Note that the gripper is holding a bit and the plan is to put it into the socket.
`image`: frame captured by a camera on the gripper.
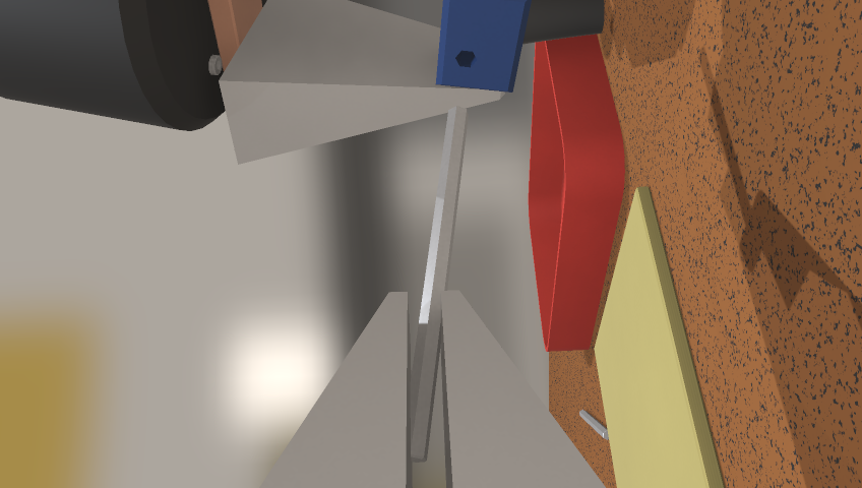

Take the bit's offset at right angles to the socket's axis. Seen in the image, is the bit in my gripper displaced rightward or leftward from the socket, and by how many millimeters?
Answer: Leftward, 0.6 mm
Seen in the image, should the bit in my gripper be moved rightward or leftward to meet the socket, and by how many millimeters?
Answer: Rightward, 0.6 mm
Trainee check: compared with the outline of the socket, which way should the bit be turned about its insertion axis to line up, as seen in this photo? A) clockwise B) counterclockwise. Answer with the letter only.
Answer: B
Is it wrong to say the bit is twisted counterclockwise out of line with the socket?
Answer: Yes
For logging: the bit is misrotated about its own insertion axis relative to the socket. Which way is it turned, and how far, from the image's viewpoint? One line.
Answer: clockwise 15.4 degrees
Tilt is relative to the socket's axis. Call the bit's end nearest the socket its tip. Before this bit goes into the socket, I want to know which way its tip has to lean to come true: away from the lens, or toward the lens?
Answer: Away from the lens
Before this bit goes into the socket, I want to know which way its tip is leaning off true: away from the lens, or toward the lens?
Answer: Toward the lens
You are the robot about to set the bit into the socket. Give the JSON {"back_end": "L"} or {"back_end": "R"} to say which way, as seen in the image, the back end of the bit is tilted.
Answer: {"back_end": "L"}
